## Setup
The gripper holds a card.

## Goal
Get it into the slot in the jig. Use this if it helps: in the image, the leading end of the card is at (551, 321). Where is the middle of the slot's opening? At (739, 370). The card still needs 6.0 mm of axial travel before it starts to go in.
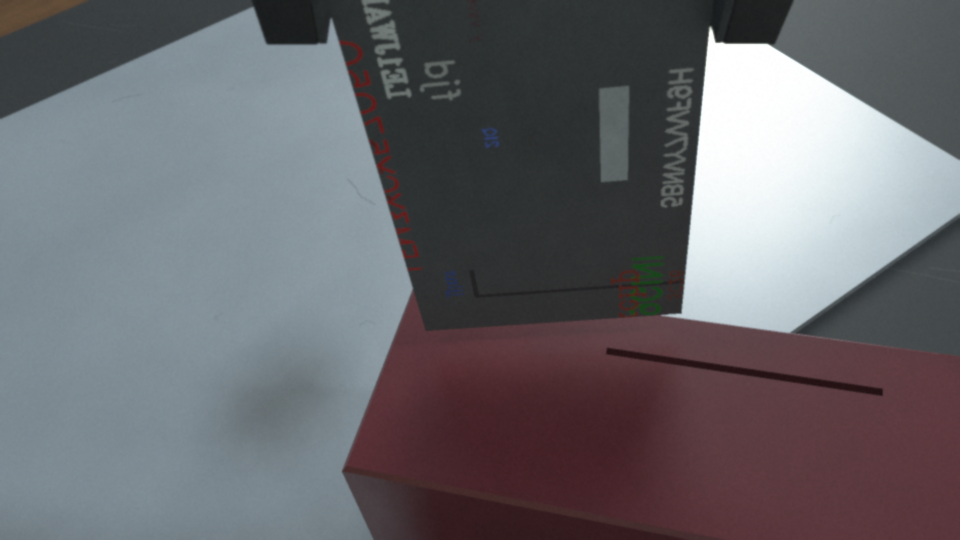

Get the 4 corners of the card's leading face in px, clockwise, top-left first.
(432, 327), (674, 311), (674, 314), (432, 331)
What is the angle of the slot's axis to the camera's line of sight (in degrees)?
35
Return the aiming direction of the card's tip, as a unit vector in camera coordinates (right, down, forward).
[0.12, 0.60, 0.79]
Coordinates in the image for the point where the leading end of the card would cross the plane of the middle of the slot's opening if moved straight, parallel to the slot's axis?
(553, 337)
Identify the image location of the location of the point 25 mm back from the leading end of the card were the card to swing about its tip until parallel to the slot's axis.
(545, 242)
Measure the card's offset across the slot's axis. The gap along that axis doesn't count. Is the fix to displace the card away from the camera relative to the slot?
No
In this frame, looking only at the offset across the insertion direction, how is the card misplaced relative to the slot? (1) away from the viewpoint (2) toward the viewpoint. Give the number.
1
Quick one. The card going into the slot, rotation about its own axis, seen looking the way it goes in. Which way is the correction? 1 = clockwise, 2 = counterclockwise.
1
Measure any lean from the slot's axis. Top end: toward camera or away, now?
toward
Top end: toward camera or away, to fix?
away
